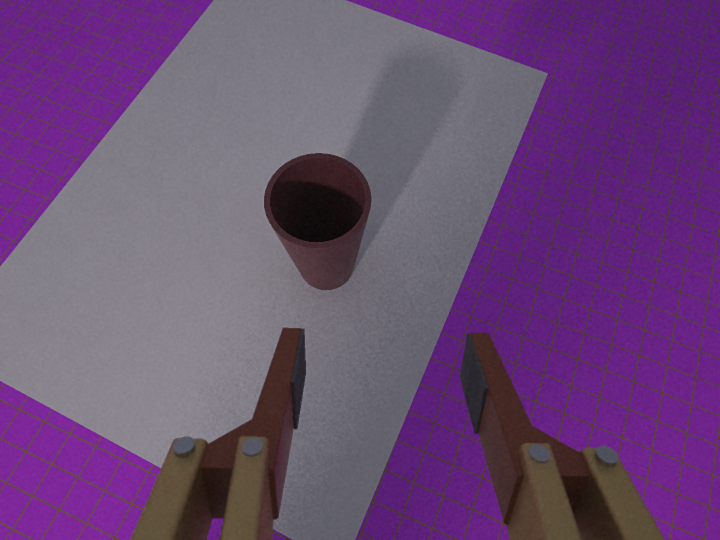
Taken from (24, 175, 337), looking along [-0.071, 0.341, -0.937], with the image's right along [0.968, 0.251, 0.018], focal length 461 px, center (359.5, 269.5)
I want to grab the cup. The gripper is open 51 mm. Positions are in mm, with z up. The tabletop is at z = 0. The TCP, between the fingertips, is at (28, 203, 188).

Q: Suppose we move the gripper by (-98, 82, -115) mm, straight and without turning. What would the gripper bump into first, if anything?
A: The cup

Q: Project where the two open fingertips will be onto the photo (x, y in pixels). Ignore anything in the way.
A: (211, 220) and (292, 222)

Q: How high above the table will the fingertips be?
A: 72 mm

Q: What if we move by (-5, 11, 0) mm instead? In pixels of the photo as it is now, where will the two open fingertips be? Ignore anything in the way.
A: (300, 314) and (454, 318)

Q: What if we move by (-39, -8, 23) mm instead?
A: (154, 326) and (339, 331)
